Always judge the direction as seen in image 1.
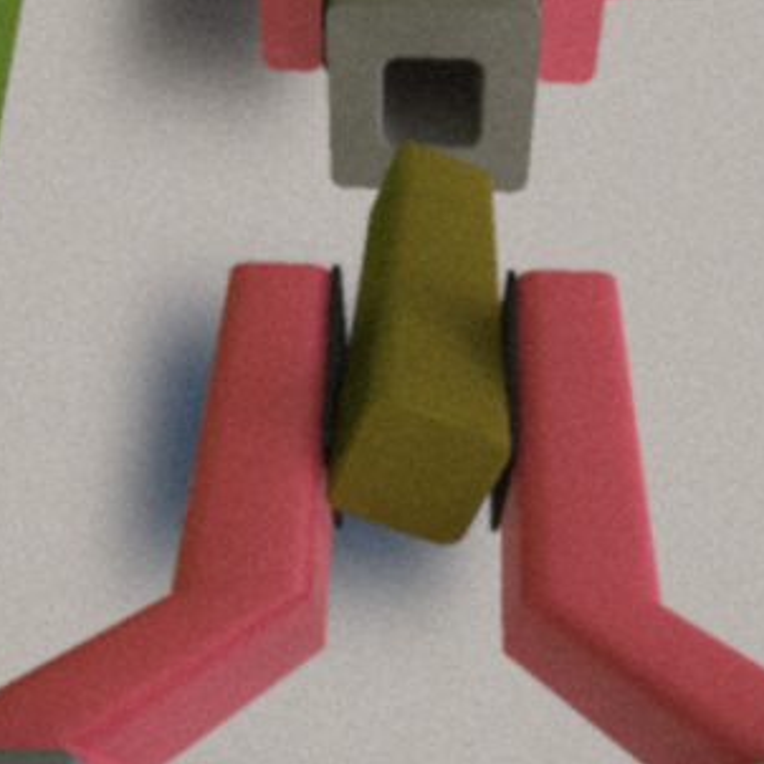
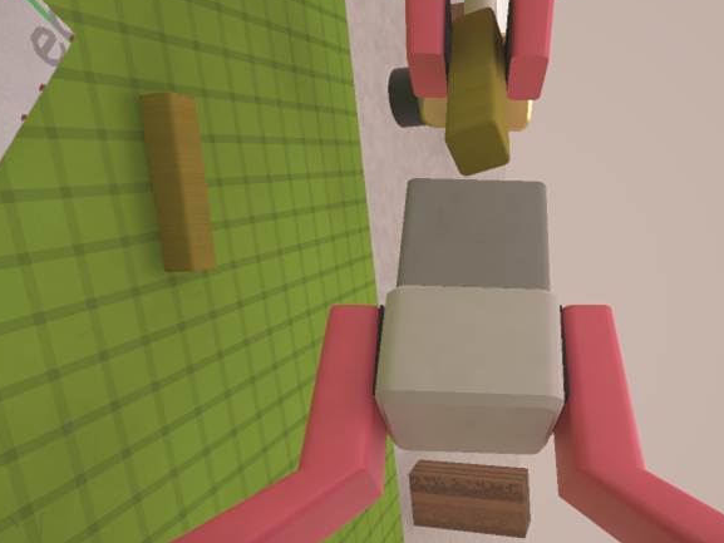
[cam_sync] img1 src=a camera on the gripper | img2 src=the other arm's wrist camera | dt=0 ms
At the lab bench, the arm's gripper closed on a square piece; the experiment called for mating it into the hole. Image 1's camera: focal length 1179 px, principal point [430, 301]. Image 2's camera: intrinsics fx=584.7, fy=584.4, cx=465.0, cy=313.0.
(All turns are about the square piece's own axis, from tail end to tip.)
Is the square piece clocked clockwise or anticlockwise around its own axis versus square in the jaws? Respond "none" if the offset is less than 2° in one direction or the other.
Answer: Clockwise
